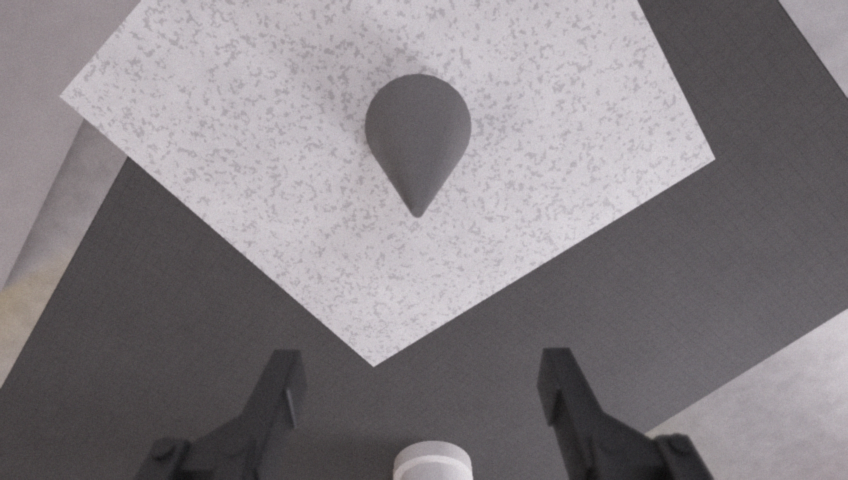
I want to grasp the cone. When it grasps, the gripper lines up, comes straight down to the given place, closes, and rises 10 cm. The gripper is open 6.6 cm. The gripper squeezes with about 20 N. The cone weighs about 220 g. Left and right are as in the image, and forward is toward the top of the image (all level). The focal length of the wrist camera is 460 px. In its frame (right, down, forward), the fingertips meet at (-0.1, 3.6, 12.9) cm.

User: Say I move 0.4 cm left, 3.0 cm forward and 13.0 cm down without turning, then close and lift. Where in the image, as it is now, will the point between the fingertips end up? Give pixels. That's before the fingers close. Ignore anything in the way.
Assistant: (411, 128)

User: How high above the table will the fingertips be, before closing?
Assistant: 11.0 cm

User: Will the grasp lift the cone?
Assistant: No

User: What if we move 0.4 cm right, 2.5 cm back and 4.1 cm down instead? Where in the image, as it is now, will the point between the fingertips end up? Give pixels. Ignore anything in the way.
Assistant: (432, 337)

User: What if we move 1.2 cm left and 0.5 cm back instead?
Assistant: (379, 381)

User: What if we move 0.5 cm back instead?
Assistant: (422, 380)

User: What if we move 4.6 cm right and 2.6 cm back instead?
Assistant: (570, 427)
